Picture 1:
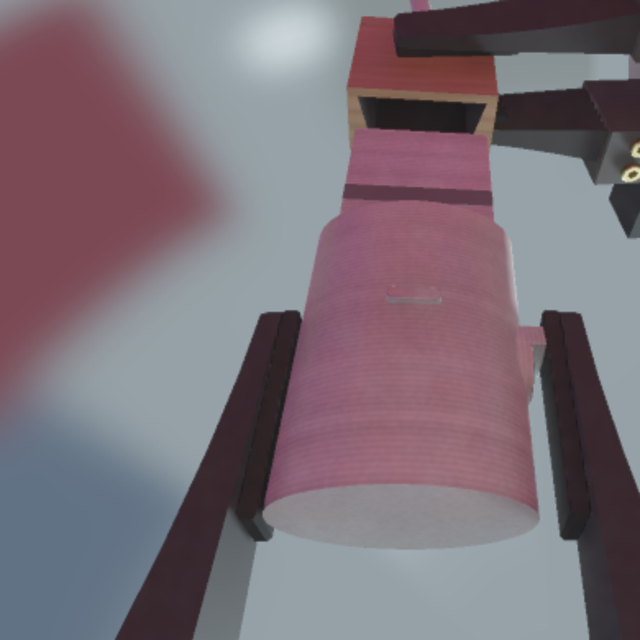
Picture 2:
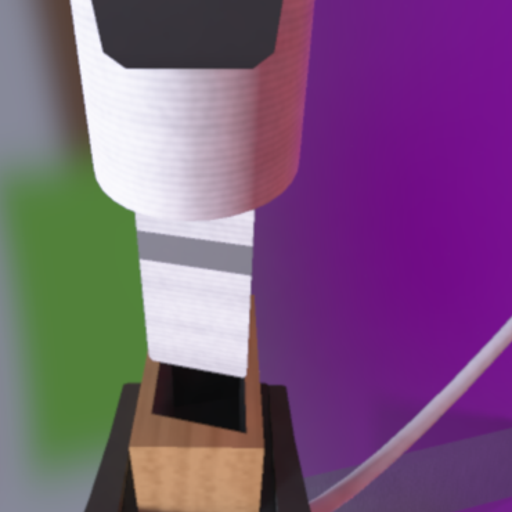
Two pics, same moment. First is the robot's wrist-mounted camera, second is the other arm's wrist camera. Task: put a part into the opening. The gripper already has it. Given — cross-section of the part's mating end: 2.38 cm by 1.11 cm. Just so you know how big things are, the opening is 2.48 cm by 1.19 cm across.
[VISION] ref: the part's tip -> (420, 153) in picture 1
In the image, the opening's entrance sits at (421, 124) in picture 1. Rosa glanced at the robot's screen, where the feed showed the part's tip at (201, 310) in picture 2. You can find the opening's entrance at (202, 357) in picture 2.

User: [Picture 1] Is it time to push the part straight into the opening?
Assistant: Yes. It's lined up and straight, so push it straight in.
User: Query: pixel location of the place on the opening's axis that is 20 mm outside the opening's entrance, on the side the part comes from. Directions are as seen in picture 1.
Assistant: (417, 197)
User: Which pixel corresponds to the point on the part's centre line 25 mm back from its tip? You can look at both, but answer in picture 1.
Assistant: (415, 260)
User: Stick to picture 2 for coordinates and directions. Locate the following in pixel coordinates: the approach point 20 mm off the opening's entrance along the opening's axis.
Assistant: (199, 237)
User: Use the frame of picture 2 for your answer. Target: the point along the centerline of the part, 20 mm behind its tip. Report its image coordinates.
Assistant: (199, 170)
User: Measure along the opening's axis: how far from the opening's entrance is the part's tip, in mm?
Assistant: 8.7 mm
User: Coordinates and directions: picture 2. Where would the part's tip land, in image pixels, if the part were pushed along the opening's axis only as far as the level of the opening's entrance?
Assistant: (202, 358)
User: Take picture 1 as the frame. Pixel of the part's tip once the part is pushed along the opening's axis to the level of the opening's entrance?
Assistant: (421, 123)
